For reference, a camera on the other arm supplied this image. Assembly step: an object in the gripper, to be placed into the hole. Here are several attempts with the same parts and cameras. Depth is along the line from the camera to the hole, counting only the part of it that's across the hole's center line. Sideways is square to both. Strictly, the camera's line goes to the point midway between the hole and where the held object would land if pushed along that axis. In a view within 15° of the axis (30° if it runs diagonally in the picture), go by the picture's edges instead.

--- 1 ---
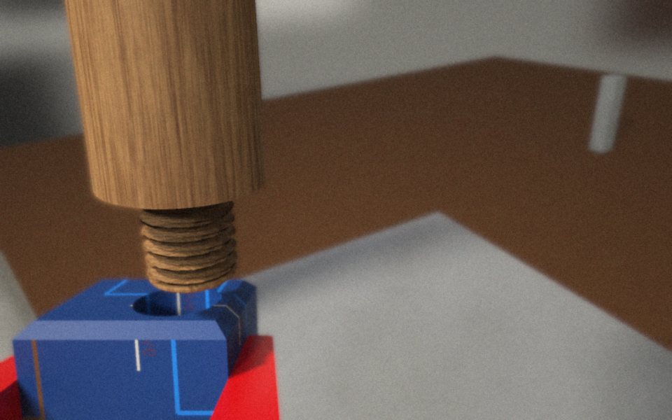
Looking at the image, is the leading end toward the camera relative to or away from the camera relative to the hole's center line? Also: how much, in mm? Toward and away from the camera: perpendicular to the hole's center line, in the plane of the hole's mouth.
Toward, 9.0 mm
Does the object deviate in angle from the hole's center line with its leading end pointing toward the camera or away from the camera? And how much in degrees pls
Away, 11°
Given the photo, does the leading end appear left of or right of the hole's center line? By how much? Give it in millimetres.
Right, 3.2 mm

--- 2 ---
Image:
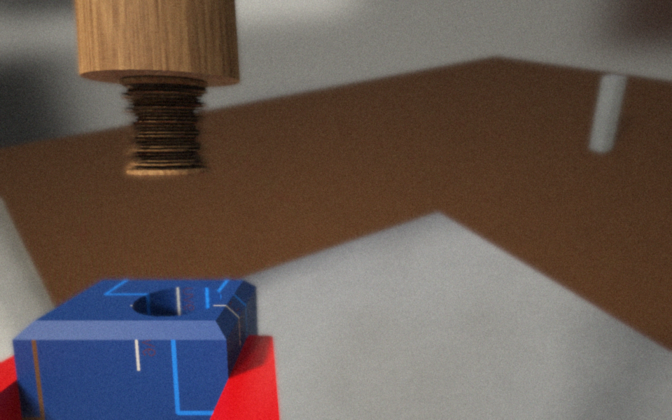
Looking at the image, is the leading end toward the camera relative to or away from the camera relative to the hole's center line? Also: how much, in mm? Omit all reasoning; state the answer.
0.0 mm
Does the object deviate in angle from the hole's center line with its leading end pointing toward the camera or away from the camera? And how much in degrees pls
0°
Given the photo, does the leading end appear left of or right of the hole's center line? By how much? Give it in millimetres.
0.0 mm

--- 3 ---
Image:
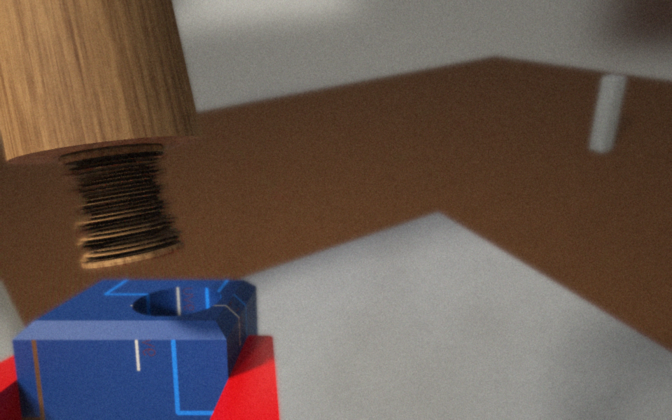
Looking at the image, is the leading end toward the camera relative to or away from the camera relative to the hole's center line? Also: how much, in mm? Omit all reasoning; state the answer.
Toward, 14.6 mm
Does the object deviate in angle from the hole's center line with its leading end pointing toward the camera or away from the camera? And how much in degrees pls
Toward, 6°
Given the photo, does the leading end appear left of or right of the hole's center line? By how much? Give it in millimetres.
Left, 6.5 mm

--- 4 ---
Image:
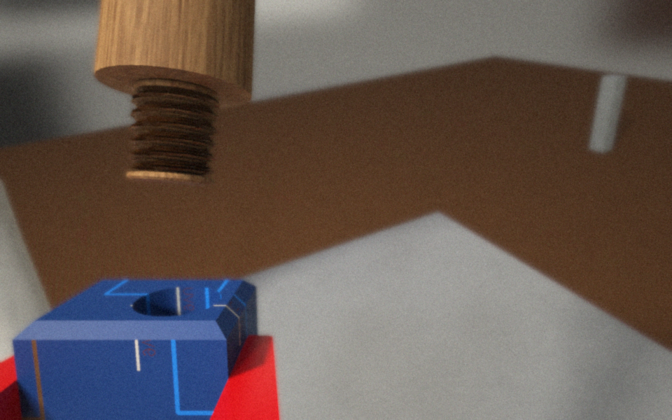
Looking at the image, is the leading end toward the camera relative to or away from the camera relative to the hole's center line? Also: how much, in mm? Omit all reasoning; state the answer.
Toward, 2.8 mm
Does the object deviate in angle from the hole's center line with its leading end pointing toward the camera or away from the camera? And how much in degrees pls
Toward, 8°
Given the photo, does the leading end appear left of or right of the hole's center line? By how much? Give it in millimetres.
Right, 0.1 mm

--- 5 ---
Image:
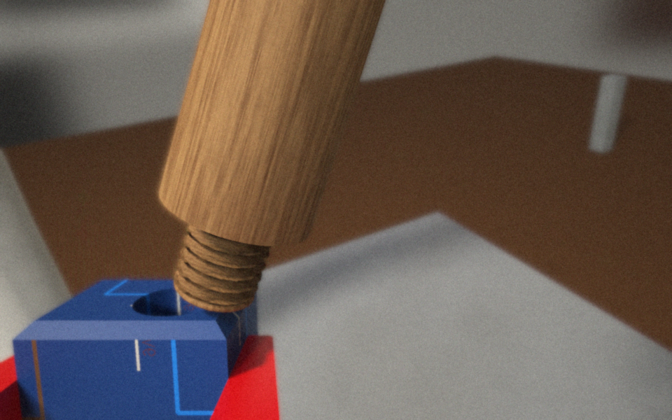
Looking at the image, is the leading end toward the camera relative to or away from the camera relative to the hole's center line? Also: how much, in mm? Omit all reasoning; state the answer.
Toward, 5.9 mm
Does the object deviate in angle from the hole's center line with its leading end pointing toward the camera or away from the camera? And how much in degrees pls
Away, 15°
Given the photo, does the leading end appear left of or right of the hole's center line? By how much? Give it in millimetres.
Right, 6.9 mm
